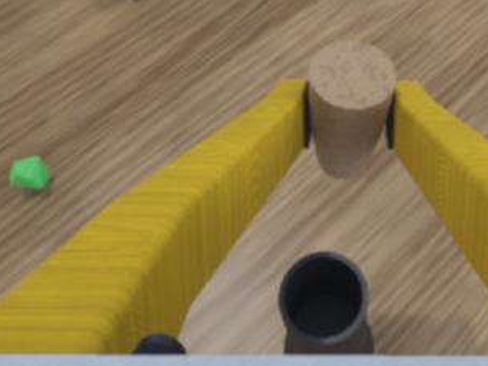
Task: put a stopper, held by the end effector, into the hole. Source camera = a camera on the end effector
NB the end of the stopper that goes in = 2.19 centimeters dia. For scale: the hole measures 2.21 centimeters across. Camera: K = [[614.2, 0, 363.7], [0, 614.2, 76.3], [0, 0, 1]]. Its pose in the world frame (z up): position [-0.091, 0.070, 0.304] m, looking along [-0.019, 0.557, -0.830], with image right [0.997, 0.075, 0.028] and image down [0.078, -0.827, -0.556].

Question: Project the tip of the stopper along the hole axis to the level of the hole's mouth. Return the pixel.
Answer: (343, 157)
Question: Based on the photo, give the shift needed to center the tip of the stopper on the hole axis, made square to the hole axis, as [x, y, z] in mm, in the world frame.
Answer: [-1.4, -43.1, 0.0]
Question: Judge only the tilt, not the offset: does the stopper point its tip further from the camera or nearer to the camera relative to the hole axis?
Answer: Nearer
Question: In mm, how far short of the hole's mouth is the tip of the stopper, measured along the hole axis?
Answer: Hard to tell when looking along the axis: about 0 to 16 mm. A side view would help.
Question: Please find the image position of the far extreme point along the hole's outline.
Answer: (322, 256)
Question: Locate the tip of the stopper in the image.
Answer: (343, 156)
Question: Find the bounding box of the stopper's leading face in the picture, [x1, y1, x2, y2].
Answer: [317, 134, 368, 179]
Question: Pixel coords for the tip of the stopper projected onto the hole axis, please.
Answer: (323, 295)
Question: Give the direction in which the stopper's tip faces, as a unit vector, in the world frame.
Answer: [-0.05, -0.09, -0.99]
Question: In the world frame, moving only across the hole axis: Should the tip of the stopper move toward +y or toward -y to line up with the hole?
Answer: -y
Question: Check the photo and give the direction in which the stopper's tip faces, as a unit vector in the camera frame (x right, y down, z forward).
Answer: [-0.09, 0.62, 0.78]
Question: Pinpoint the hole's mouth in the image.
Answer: (323, 296)
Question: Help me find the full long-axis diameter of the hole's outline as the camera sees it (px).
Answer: 82 px
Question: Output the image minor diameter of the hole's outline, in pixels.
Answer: 78 px
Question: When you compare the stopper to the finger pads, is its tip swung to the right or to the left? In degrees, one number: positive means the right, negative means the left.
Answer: -4
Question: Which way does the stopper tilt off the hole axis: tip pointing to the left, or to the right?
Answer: Left
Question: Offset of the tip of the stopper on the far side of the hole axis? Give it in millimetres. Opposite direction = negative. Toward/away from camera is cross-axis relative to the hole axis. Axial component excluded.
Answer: 42.5
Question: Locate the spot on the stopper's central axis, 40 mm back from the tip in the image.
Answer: (352, 78)
